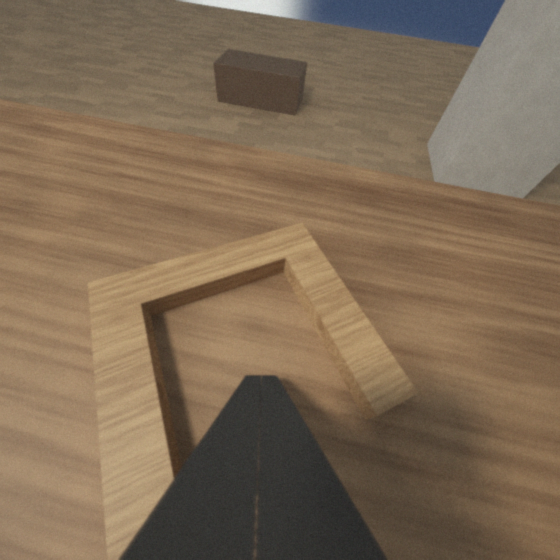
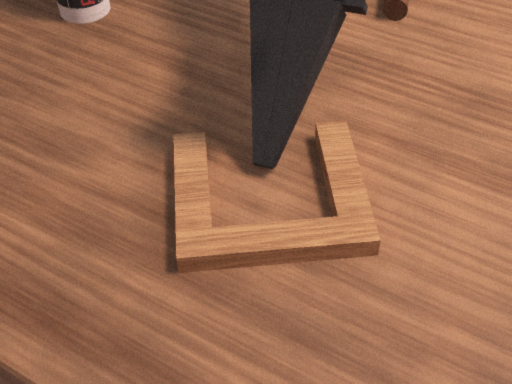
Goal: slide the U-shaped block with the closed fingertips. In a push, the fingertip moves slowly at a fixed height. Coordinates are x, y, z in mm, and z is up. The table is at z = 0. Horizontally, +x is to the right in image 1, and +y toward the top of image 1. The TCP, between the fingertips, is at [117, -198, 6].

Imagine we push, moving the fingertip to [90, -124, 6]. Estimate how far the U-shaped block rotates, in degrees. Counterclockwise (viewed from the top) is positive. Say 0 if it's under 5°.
0
